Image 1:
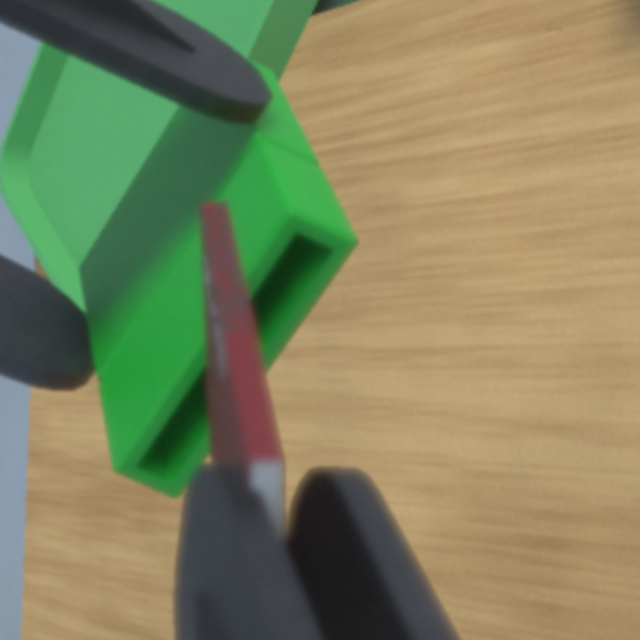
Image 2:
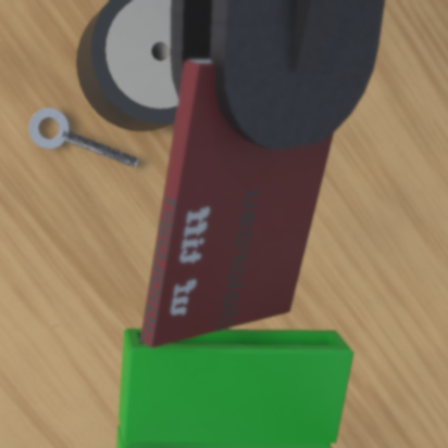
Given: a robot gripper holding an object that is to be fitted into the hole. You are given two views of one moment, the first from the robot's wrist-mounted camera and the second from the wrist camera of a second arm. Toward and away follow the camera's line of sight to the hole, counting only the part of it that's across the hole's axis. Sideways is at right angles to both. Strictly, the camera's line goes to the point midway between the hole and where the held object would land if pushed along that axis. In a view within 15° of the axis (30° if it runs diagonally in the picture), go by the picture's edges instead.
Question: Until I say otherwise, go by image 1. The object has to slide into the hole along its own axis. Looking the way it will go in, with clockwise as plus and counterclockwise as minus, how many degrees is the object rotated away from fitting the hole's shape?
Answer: -33°
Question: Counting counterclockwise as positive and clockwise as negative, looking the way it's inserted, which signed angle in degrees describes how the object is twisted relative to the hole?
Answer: 33°
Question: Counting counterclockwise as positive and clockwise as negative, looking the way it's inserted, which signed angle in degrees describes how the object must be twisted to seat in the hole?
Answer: -33°
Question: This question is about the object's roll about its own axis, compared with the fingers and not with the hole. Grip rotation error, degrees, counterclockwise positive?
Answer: +9°
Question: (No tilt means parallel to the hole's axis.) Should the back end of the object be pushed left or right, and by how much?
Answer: Right, 4°
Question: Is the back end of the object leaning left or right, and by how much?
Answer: Left, 4°
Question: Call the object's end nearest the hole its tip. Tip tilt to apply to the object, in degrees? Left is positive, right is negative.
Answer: +4°
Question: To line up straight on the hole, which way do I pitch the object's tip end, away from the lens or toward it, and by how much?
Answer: Away from the lens, 2°
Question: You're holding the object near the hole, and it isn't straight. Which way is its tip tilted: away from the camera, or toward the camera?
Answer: toward
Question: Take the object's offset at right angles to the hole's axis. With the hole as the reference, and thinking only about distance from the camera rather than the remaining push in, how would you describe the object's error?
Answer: Closer to the camera than the target
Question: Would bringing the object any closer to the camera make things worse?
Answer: Yes
